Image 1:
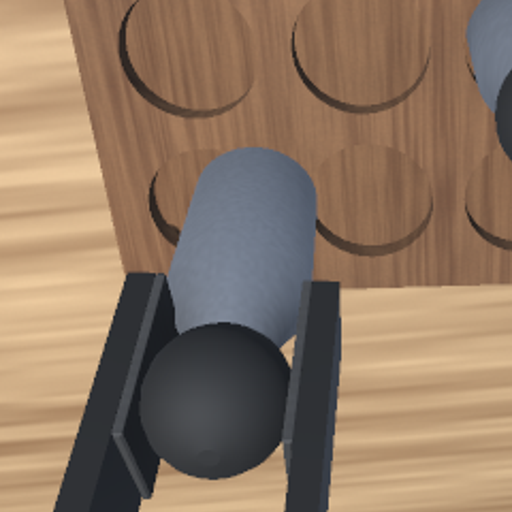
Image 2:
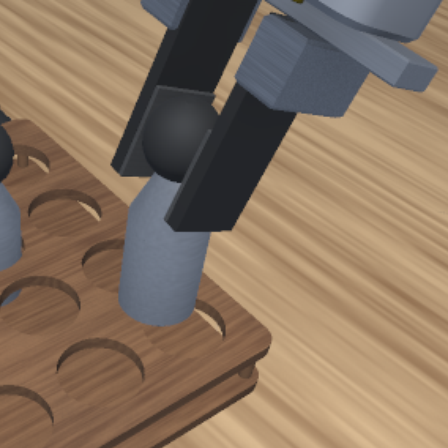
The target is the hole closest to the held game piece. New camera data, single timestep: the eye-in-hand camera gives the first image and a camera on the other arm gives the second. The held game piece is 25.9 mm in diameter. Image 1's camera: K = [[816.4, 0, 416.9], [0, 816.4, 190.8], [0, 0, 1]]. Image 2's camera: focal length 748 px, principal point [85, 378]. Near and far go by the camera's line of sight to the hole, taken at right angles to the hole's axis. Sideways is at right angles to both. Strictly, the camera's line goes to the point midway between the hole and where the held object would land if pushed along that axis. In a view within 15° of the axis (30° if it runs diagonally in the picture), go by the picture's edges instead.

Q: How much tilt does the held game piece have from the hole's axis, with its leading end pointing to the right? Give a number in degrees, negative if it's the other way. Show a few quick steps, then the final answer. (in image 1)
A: Leading end at [256, 199]
50 mm back along its center line: [227, 357]
If it were straight, that would be at [205, 341]
The difference has a component of 26.6 px to the right
At about 6.26 px/mm, that's 26.6 / 6.26 = 4.2 mm
Its back end leans asin(4.2 / 50) = 5° that way, so its leading end points to the left
Final answer: -5

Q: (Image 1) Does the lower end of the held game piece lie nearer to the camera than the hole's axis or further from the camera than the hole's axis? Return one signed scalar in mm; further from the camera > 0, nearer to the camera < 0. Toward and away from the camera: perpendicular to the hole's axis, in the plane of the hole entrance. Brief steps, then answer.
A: Image 1: leading end at [256, 199], hole at [212, 206]
Image 2: leading end at [156, 301], hole at [184, 325]
Let g be the gap along the axis, d the offset away from image 1's camera, and s the offset to the right in image 1
s ≈ 8.2 mm
In image 1 it looks -5.2 mm out along the axis: 0.51 g + 0.86 d - 0.04 s = -5.2
In image 2 it looks -10.9 mm across the axis (right is positive): 0.92 d - 0.39 s = -10.9
Solving: g = 4.6 mm, d = -8.4 mm
Final answer: -8.4

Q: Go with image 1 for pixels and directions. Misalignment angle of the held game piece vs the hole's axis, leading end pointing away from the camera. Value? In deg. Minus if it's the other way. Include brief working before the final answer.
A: Leading end at [256, 199]
50 mm back along its center line: [227, 357]
If it were straight, that would be at [205, 341]
The difference has a component of 8.7 px further from the camera
At about 4.96 px/mm, that's 8.7 / 4.96 = 1.8 mm
Its back end leans asin(1.8 / 50) = 2° that way, so its leading end points nearer to the camera
Final answer: -2
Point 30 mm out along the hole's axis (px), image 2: [198, 259]
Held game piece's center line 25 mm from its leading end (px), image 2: [166, 240]
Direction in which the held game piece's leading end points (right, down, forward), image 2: [-0.06, 0.68, 0.73]
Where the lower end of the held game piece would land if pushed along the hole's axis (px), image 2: [154, 310]
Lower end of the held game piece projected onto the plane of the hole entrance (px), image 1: [260, 190]

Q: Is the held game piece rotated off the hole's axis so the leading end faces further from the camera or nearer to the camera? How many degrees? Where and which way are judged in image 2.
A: 5 deg nearer

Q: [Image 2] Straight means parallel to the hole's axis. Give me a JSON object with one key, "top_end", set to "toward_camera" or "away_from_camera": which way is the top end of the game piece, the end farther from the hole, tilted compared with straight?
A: {"top_end": "away_from_camera"}
